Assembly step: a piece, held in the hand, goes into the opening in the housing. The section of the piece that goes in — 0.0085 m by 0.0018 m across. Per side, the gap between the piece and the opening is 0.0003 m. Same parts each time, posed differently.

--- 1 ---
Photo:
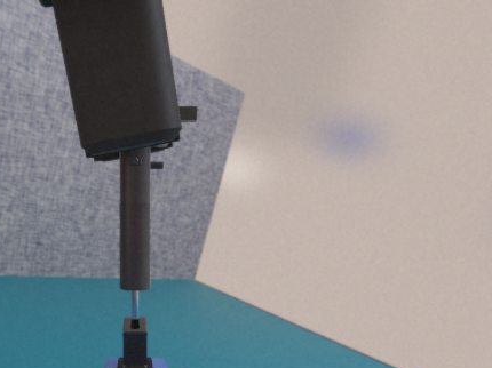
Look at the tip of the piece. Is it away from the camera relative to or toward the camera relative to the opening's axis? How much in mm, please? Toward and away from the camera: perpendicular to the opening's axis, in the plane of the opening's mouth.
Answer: 0.0 mm
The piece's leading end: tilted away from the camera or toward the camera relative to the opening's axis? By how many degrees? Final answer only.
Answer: 0°
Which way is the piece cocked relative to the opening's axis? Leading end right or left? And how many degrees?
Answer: 0°

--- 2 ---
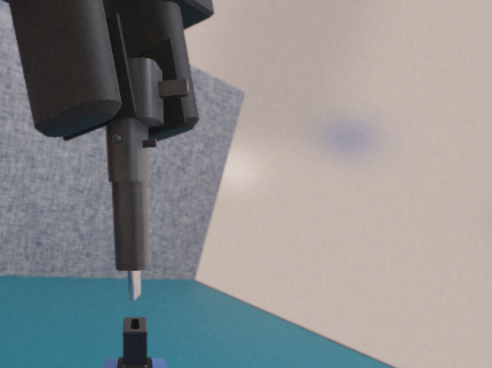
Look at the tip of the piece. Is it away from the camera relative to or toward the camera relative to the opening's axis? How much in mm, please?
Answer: 0.0 mm
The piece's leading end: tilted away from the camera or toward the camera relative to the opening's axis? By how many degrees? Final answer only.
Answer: toward, 1°
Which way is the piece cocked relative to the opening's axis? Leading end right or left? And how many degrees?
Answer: right, 2°

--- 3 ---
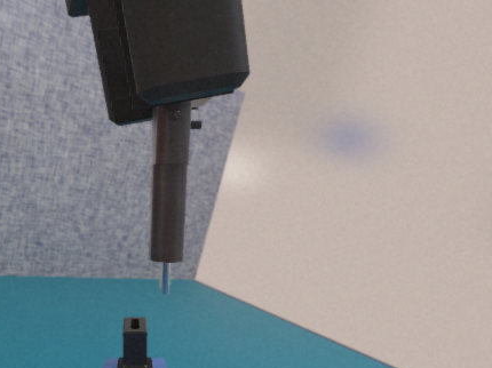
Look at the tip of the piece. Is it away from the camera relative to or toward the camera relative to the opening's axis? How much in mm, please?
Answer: toward, 8.1 mm
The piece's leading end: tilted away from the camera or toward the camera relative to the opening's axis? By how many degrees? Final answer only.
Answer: away, 1°
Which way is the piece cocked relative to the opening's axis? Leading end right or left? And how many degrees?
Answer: left, 1°

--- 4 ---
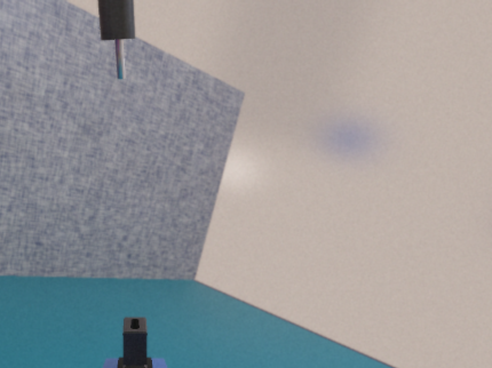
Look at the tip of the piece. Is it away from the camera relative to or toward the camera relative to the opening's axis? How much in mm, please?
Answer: toward, 0.2 mm
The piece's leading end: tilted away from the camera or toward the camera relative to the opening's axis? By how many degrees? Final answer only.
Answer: away, 16°
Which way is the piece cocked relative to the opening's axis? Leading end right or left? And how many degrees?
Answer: right, 4°
